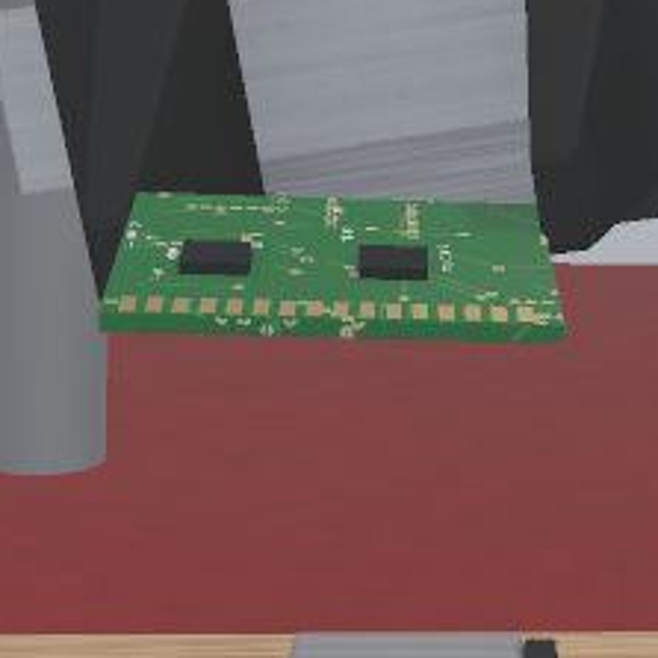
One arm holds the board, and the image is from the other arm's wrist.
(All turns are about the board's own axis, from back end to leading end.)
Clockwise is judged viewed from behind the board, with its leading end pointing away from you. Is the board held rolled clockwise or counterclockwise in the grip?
counterclockwise

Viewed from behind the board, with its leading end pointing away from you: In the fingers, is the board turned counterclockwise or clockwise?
counterclockwise

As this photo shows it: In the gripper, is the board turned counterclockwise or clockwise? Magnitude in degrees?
clockwise, 11°

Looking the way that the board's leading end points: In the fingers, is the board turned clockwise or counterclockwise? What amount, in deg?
counterclockwise, 11°
